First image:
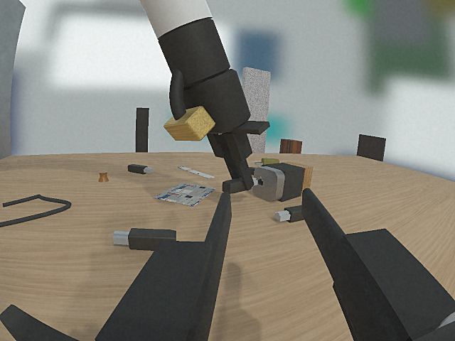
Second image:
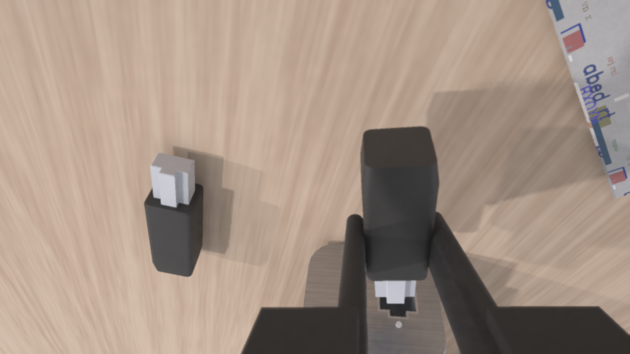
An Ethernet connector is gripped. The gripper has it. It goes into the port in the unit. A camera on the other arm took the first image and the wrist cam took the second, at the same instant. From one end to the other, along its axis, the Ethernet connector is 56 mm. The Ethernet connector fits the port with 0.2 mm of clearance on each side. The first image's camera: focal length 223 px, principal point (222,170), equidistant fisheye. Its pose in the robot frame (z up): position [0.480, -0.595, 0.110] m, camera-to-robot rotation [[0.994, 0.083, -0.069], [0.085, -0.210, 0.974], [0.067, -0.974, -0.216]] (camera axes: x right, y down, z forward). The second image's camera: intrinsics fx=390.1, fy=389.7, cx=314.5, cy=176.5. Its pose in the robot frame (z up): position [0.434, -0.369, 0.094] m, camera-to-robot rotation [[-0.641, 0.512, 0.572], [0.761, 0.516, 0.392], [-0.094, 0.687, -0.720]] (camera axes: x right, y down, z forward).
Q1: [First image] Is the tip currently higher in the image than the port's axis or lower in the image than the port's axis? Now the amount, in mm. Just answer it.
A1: Higher, 3 mm
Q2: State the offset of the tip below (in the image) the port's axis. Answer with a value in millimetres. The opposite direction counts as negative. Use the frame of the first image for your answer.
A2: -3
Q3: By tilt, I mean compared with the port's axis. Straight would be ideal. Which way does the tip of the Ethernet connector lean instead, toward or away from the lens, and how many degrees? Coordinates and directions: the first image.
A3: Away from the lens, 4°
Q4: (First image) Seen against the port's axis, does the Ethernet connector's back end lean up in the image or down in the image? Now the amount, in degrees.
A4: Down, 2 degrees
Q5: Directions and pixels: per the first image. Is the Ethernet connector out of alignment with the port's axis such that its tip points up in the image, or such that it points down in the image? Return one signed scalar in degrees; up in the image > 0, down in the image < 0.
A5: 2
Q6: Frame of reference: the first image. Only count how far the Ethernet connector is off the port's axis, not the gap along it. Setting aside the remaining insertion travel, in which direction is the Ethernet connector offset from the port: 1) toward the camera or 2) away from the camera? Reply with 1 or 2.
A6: 1
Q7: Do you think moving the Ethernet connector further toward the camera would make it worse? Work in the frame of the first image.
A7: Yes
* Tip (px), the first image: (254,181)
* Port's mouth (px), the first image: (260,182)
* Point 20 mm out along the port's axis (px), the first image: (250,184)
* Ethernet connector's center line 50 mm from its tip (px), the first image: (229,187)
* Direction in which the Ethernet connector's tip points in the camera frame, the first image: [0.74, -0.10, 0.67]
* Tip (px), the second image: (394,287)
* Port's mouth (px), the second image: (397,300)
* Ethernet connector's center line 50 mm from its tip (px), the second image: (397,167)
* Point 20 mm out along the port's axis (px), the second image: (404,268)
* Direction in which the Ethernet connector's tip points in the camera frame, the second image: [0.12, 0.73, 0.68]
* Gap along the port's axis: 15 mm
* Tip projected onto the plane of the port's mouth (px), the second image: (389,311)
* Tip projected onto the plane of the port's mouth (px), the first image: (261,180)
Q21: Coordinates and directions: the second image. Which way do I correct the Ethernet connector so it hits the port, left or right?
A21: right
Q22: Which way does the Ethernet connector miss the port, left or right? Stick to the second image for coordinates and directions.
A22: left
